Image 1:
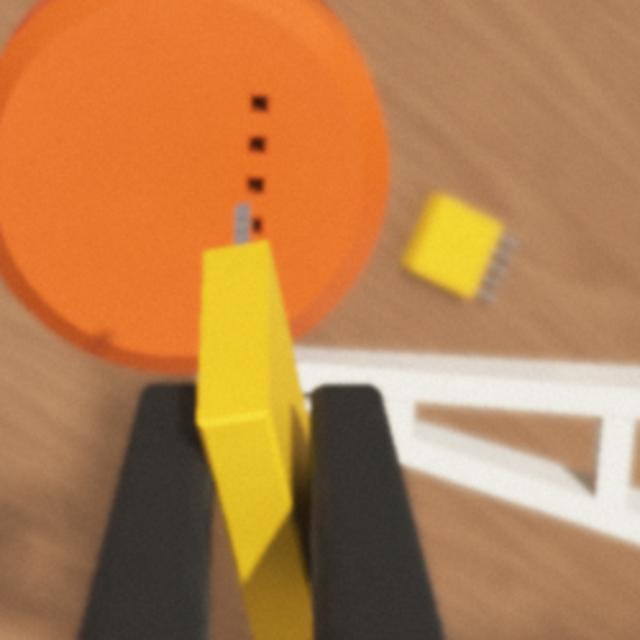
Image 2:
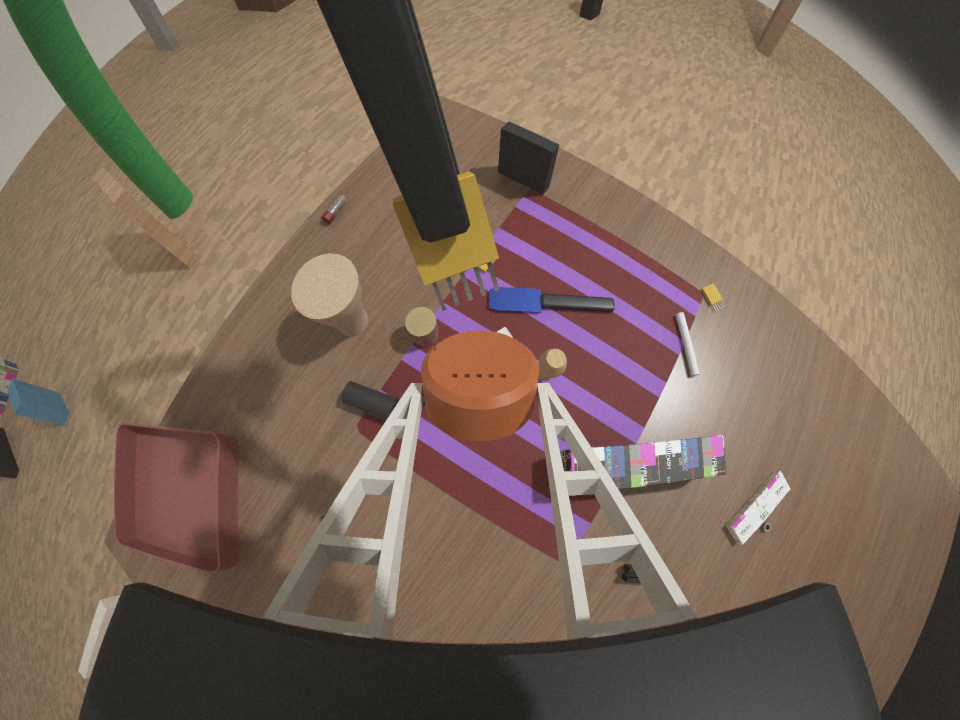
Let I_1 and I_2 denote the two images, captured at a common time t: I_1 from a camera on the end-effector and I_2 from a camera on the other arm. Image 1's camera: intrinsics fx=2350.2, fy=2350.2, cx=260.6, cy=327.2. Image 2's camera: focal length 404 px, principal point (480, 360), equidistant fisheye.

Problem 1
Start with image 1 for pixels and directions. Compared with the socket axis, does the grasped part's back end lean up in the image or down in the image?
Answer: Down

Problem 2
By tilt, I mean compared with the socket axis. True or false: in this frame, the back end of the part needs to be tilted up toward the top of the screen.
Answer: True

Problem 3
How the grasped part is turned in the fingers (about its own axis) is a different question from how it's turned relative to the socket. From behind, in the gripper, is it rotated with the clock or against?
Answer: against

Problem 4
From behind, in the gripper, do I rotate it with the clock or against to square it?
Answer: with

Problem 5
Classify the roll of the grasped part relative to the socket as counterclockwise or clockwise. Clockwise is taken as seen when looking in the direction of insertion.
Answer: Counterclockwise

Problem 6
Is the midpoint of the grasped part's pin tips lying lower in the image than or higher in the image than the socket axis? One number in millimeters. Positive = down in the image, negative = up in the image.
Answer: 2

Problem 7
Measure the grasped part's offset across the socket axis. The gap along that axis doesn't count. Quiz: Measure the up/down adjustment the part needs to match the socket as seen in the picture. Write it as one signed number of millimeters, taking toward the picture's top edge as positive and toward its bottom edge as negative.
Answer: +2 mm
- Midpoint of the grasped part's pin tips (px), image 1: (262, 290)
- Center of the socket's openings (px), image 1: (255, 186)
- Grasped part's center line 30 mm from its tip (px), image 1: (262, 534)
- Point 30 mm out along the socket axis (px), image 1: (258, 281)
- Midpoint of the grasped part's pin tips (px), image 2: (470, 299)
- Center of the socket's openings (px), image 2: (478, 375)
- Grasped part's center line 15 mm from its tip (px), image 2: (452, 246)
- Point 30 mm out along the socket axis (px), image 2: (478, 283)
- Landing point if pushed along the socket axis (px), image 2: (472, 376)
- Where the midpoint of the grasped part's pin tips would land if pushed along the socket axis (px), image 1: (258, 208)

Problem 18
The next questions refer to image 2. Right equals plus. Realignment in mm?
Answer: 2 mm

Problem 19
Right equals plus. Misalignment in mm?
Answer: -2 mm
